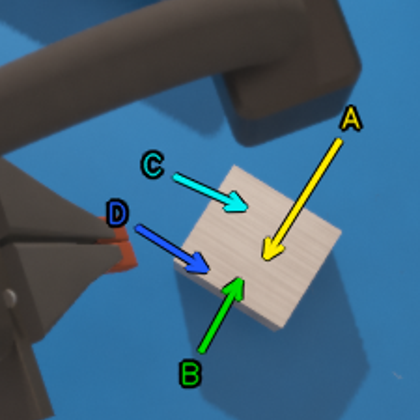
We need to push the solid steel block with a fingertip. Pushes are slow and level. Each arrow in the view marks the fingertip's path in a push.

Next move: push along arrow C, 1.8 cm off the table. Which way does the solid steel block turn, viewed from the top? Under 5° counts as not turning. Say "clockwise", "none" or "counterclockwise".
clockwise
